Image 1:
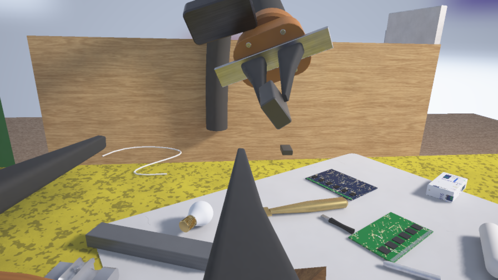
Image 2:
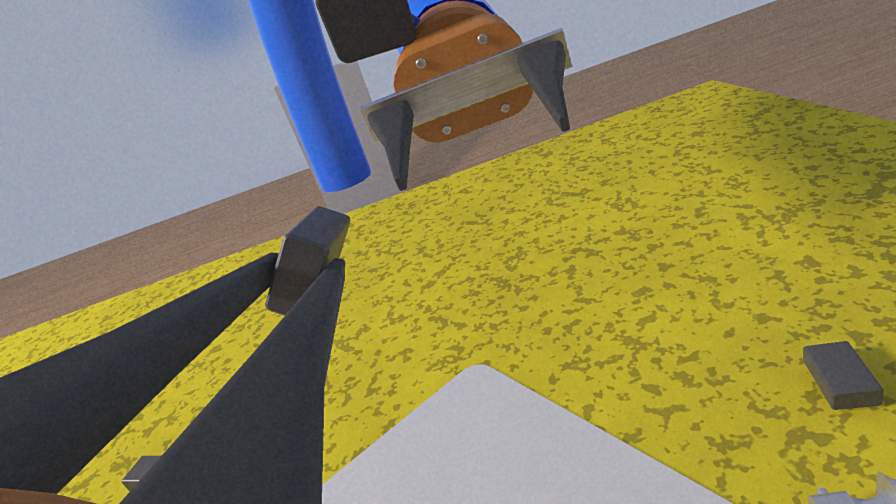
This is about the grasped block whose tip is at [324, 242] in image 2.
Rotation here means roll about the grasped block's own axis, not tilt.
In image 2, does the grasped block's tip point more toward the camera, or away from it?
away
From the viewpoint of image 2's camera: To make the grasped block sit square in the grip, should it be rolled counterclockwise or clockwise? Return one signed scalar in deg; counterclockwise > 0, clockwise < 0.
14.4
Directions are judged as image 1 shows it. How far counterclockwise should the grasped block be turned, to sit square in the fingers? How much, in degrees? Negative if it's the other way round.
-14.4
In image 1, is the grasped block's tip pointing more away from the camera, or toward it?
toward
